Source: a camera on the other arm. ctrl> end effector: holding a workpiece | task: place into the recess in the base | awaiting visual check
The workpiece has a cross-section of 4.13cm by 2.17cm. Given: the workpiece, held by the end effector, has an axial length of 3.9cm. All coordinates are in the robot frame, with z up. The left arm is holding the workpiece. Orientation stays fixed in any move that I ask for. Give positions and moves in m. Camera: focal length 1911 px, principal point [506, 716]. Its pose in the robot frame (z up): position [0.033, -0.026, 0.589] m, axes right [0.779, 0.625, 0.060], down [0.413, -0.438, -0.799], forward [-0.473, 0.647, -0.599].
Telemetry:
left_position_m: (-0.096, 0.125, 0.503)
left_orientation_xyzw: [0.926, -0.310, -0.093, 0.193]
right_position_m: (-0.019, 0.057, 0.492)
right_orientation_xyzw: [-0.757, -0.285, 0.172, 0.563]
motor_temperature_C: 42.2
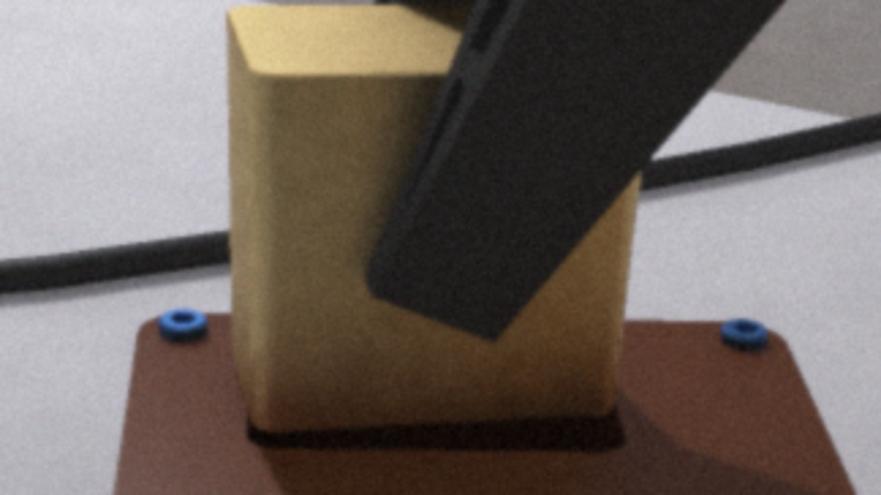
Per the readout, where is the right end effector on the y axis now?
0.057 m
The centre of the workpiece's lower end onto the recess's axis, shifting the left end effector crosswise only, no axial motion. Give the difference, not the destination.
(0.003, -0.001, 0.000)
